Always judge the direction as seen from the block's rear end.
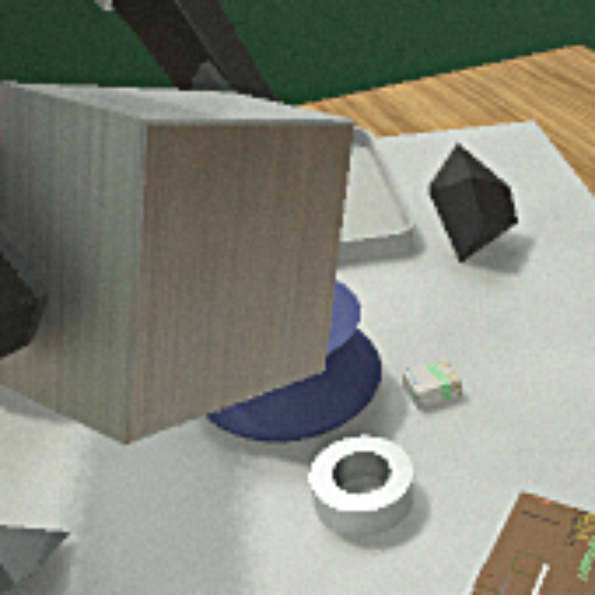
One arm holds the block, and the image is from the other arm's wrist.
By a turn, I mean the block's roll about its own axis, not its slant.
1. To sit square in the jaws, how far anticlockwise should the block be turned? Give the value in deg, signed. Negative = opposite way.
-15
